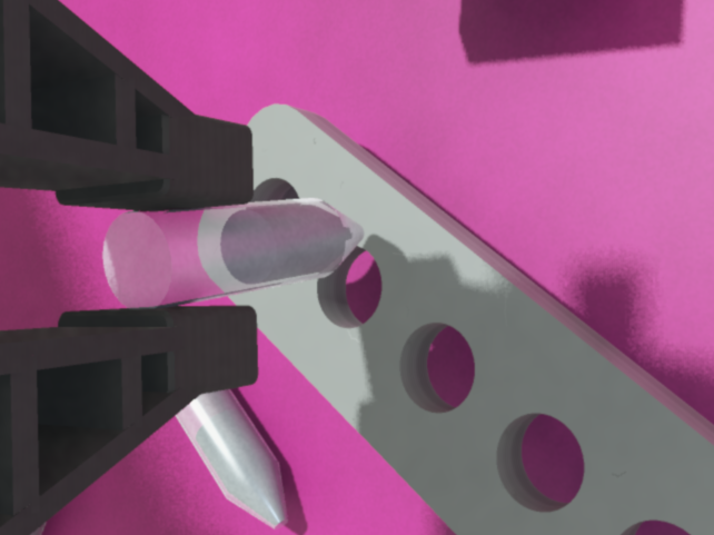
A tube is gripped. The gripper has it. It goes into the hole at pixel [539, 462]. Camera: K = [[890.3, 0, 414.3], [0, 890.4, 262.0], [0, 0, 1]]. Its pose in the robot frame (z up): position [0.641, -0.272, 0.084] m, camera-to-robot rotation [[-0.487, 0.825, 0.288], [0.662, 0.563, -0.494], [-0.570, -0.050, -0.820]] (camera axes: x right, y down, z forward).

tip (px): x=356, y=232
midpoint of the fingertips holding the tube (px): x=201, y=256
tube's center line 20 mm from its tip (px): x=271, y=244
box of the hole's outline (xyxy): [496, 413, 584, 512]
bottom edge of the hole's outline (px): x=541, y=512
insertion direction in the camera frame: [0.57, 0.05, 0.82]
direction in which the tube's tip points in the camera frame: [0.54, -0.11, 0.83]
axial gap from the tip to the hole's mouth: 3.8 mm
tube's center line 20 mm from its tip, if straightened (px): x=267, y=221
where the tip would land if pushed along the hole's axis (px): x=371, y=234
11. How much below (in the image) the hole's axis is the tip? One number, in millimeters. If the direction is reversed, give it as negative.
-35.1
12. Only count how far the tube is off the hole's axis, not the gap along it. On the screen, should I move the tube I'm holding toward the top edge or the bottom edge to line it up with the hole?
bottom
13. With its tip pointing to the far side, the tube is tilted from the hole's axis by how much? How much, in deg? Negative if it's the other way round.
1
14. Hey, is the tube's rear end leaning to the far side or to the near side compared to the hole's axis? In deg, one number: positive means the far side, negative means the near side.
-1
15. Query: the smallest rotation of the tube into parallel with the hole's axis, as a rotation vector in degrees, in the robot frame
[7, -6, 0]
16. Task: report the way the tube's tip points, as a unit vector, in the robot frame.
[-0.11, -0.11, -0.99]
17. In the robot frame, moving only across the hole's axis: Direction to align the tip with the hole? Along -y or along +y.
+y
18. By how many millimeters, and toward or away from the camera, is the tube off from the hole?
28.1 mm away from the camera.
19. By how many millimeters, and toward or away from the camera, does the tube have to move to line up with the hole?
28.1 mm toward the camera.
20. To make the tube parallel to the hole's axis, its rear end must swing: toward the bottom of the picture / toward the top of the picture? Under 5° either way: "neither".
up
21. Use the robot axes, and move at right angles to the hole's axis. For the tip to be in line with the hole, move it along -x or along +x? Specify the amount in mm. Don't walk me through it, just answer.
9.5 mm +x
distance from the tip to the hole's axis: 45.0 mm
